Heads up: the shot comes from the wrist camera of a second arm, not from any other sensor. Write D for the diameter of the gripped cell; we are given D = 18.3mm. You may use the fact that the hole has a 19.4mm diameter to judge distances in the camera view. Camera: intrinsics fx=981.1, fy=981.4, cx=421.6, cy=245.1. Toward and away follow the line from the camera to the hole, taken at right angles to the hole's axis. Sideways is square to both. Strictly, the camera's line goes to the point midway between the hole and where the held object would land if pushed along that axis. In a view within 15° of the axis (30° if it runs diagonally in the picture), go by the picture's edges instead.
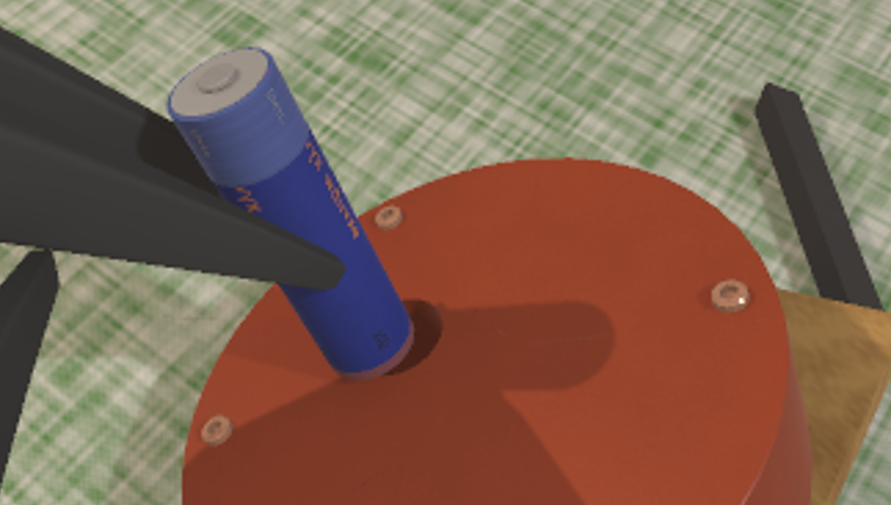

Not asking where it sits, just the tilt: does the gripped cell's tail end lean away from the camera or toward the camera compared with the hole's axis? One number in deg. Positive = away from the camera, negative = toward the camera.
-1.2
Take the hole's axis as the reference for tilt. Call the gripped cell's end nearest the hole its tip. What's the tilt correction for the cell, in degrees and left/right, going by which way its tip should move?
2.2° right
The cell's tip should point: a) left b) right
b
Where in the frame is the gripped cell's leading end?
[371, 343]
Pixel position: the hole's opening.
[397, 336]
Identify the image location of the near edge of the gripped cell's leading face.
[389, 372]
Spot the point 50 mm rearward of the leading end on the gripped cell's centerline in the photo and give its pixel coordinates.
[261, 154]
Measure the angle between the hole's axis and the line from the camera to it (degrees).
46.9 degrees
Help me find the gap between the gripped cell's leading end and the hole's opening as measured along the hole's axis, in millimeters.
2 mm
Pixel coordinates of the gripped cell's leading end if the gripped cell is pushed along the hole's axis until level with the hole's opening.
[375, 349]
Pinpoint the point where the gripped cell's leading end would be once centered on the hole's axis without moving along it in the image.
[393, 330]
